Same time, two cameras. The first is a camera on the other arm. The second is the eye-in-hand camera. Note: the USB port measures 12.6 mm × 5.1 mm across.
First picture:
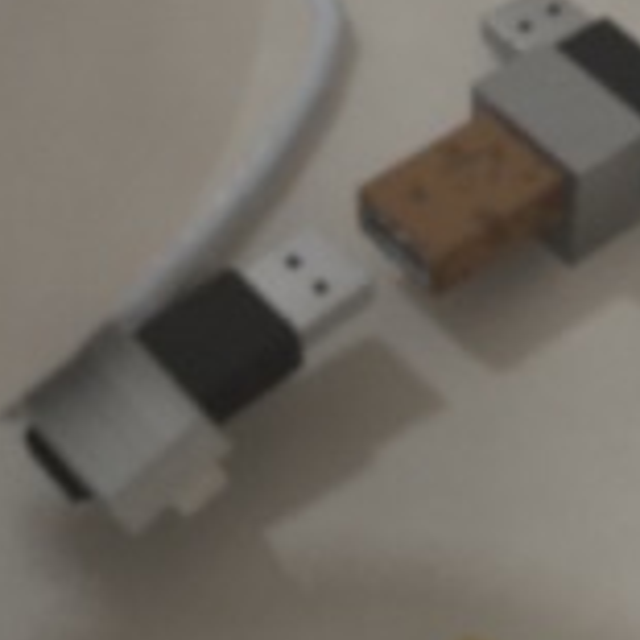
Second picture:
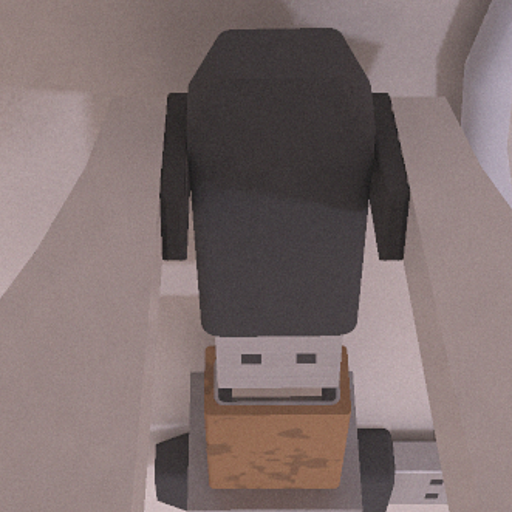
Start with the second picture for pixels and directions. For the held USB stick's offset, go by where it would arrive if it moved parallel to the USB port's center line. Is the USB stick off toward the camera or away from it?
toward
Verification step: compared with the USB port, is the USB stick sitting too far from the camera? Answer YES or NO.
NO
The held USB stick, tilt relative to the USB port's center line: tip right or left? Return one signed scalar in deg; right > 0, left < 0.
1
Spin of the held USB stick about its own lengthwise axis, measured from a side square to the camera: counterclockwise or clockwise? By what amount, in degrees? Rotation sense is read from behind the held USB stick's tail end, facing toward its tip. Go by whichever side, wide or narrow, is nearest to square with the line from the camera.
Counterclockwise, 2 deg
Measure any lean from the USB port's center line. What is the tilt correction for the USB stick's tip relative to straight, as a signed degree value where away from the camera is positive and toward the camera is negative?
+4°
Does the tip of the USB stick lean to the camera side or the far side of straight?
It leans to the camera side, by 4°.
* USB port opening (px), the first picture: (396, 243)
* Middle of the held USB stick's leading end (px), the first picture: (345, 260)
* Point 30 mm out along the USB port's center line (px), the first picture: (201, 364)
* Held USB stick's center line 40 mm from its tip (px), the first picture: (79, 447)
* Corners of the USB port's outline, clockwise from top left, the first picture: (364, 200), (428, 259), (428, 286), (365, 227)
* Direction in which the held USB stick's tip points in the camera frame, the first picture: [0.76, -0.57, 0.31]
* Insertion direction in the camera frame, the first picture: [0.77, -0.52, 0.36]
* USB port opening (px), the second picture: (276, 379)
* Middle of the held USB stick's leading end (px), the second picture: (277, 369)
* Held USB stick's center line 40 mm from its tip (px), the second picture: (280, 94)
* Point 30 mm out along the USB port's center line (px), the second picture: (283, 226)
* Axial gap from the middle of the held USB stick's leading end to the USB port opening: 8.1 mm
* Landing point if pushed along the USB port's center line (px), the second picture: (276, 403)
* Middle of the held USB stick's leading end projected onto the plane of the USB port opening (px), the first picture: (396, 228)
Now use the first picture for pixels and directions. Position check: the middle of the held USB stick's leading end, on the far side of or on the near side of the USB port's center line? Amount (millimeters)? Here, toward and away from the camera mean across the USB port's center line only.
Near side, 2.3 mm
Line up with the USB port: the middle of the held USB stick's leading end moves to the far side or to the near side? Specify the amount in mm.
Far side, 2.3 mm
